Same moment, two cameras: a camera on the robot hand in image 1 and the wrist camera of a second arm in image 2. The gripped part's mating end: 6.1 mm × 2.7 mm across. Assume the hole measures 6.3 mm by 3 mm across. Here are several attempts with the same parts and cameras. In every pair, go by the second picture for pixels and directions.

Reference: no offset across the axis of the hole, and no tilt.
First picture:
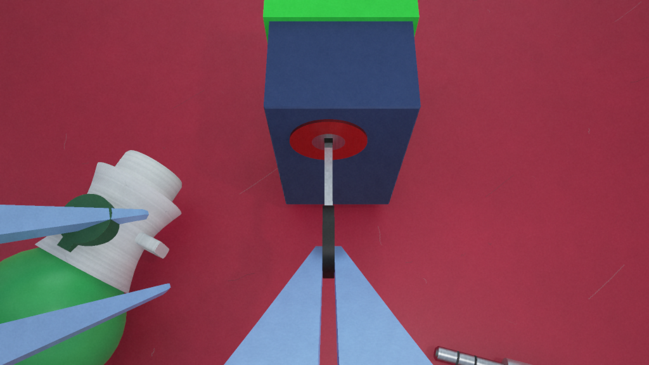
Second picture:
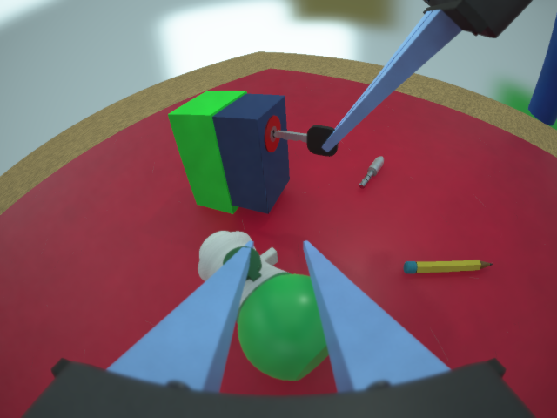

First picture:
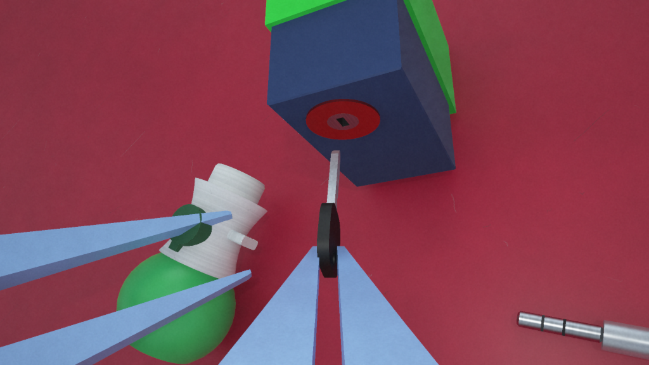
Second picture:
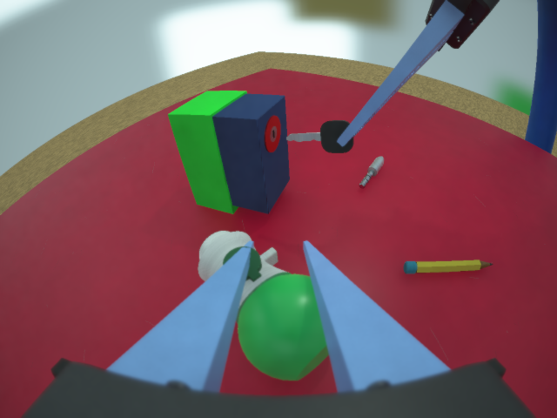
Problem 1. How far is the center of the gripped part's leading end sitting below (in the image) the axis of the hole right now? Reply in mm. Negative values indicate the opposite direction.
1.9
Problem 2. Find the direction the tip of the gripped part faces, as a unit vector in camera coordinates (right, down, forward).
[-0.90, -0.07, 0.44]

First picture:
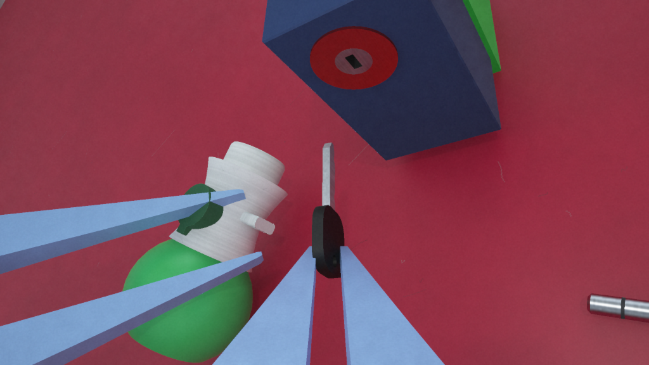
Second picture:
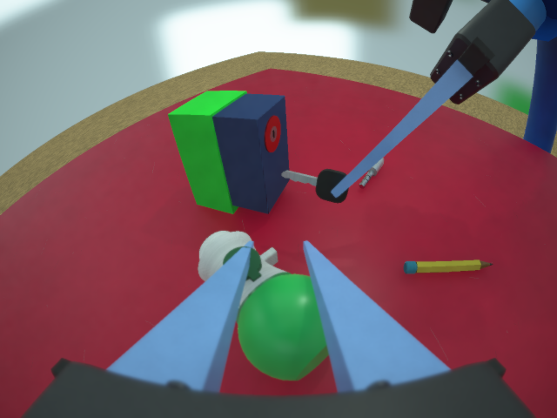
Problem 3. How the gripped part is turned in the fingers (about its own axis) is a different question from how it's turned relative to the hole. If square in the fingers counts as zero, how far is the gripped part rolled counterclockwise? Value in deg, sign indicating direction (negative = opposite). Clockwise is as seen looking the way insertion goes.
19
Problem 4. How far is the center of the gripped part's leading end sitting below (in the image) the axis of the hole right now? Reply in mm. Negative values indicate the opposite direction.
27.7
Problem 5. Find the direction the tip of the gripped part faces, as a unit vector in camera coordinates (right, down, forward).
[-0.93, -0.26, 0.28]
